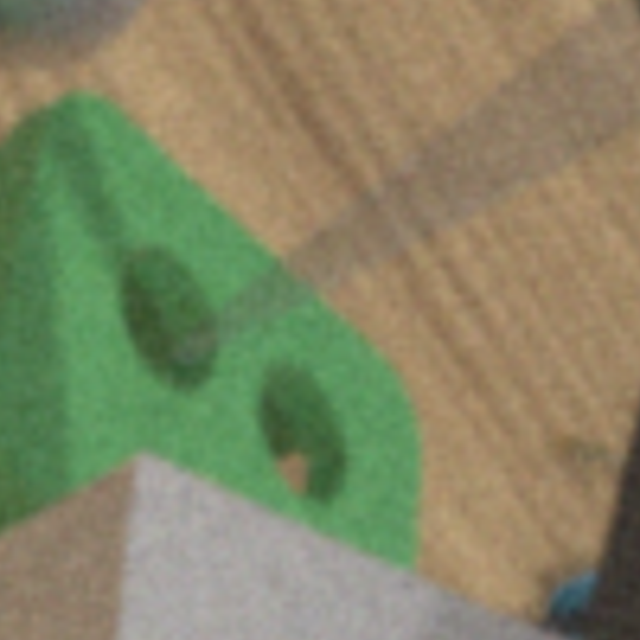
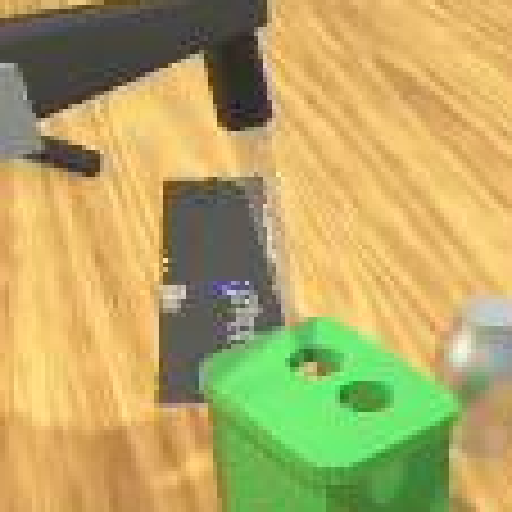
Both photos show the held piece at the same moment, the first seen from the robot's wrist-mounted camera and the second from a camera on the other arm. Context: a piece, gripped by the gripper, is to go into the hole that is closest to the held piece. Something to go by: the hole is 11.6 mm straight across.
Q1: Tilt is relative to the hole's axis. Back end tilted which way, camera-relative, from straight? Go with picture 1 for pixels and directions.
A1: Toward the camera.
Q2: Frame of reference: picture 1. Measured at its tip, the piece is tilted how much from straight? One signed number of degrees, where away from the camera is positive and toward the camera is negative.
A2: +10°
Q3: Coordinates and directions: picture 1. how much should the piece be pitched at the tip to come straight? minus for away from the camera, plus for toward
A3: +10°
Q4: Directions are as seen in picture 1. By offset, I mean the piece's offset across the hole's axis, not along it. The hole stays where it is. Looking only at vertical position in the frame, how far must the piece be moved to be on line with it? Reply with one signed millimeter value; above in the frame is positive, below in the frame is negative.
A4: +2.7 mm
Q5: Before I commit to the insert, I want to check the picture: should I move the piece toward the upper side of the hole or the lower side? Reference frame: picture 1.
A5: Move it toward the upper side in the picture.
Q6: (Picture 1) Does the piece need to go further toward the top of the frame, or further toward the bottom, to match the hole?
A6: Further toward the top
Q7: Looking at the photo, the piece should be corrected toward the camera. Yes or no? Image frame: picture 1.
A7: No
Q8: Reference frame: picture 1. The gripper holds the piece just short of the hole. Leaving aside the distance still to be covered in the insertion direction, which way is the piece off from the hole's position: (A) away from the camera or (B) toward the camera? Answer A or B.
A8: B
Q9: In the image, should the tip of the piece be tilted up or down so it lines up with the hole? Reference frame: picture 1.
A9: up
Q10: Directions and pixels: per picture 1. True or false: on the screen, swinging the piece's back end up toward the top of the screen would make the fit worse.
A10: True
